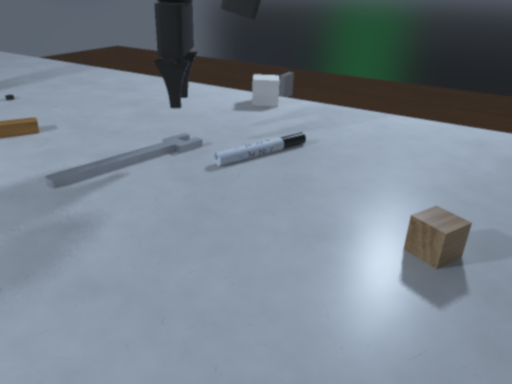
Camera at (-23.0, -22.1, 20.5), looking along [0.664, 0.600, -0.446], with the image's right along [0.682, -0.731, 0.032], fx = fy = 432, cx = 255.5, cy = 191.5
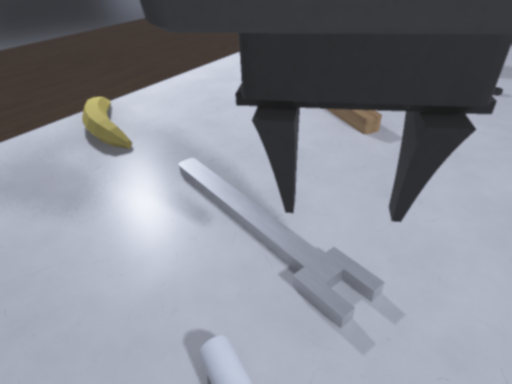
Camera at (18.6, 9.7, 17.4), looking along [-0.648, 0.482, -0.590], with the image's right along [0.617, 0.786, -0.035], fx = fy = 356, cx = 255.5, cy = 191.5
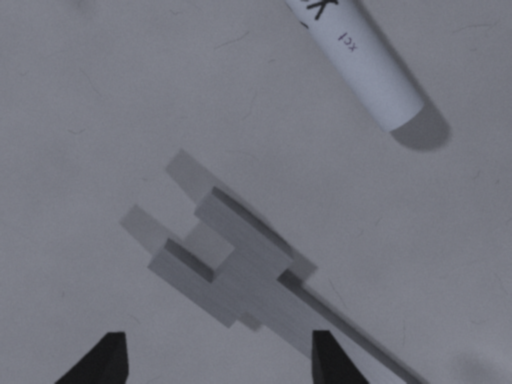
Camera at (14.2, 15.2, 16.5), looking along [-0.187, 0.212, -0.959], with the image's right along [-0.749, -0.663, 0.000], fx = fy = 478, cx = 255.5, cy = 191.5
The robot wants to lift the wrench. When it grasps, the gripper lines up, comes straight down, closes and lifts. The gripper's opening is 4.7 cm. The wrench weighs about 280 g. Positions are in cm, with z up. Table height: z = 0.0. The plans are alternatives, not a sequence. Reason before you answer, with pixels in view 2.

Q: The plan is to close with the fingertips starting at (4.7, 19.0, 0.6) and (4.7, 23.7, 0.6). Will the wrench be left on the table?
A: Open fingertips: (246, 249) and (298, 219)
Their height above the table: 0.6 cm
Way in: clear.
The fingers overlap it by 0.4 cm from their tips.
Width at the pads: 1.5 cm
Once gripped, the pads press on it head-on.
Weight: about 280 g
Center of mass: (261, 224), 1.4 cm horizontally from the middle of where it's gripped
The pads can hold that.
Answer: No.

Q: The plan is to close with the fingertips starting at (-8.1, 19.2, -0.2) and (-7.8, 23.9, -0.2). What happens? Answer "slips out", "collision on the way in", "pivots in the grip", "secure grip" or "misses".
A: Open fingertips: (163, 176) and (209, 160)
Their height above the table: -0.2 cm
Way in: a finger hits the table at (158, 173).
Answer: collision on the way in
